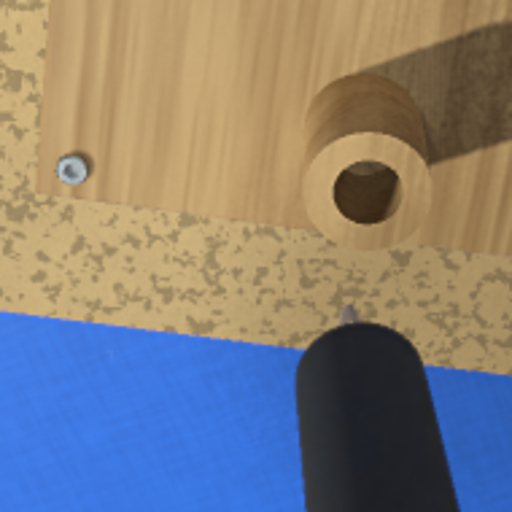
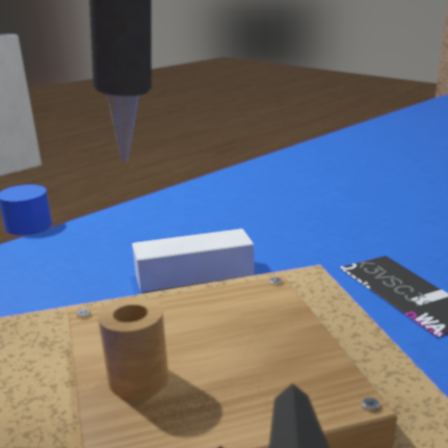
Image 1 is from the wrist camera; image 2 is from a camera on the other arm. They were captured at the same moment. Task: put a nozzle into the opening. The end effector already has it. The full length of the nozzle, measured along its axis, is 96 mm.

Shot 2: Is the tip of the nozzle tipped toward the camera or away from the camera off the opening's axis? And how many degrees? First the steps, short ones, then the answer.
If it were straight, the nozzle would be seen about 73° from end-on
It's seen about 72° from end-on
Its tail end leans 73 - 72 = 1° toward the camera, so its tip points away from the camera
So: 1 degree away
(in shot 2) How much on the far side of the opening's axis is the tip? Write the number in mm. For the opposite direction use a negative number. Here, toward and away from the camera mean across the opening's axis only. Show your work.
Shot 2: tip at [124, 160], opening at [130, 313]
Shot 1: tip at [348, 310], opening at [368, 192]
Let g be the gap along the axis, d the offset away from shot 2's camera, and s the offset to the right in shot 2
s ≈ 3.2 mm
In shot 2 it looks 39.1 mm out along the axis: 0.86 g + 0.51 d - 0.01 s = 39.1
In shot 1 it looks -3.3 mm across the axis (right is positive): -0.95 d + 0.32 s = -3.3
Solving: g = 42.8 mm, d = 4.6 mm
So: 4.6
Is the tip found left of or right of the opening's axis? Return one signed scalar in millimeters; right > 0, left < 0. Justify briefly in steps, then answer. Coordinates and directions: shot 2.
Tip at [124, 160], opening at [130, 313]
Gap along the axis ≈ 42.8 mm
Pushed straight in, it lands at [140, 303]
Its miss has a component of 11.5 px right
Scale that way ≈ 3.53 px/mm
Offset = 11.5 / 3.53 = 3.3 mm
So: 3.3
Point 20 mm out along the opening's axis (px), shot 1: [372, 256]
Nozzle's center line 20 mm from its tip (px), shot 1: [361, 387]
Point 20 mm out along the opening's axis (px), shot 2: [122, 249]
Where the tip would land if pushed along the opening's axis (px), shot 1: [341, 164]
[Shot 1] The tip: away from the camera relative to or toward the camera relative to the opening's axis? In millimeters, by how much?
4.5 mm toward
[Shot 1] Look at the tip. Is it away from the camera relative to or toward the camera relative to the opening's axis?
Toward
